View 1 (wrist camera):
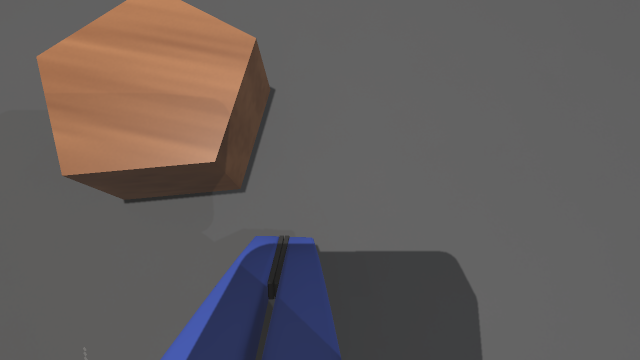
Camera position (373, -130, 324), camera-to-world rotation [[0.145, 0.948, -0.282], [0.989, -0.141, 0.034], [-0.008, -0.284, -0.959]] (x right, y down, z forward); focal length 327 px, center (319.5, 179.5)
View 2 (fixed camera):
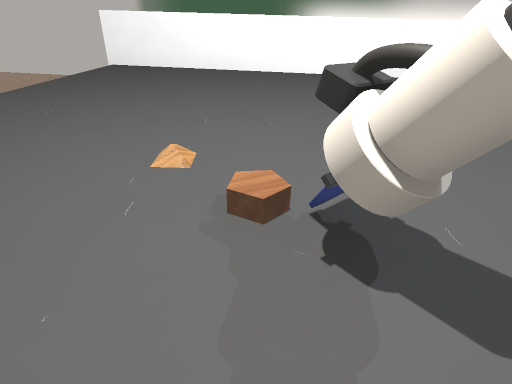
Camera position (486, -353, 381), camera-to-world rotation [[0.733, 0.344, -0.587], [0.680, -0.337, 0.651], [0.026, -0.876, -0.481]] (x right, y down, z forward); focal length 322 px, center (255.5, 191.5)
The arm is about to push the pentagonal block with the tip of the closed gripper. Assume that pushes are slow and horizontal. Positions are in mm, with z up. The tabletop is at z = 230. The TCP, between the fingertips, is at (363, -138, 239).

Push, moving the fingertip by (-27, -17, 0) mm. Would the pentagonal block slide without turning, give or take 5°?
Yes

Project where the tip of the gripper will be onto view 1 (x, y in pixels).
(213, 155)

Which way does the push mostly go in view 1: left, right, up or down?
up

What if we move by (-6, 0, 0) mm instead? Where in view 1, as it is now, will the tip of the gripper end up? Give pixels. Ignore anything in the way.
(282, 220)

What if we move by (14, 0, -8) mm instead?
(293, 298)
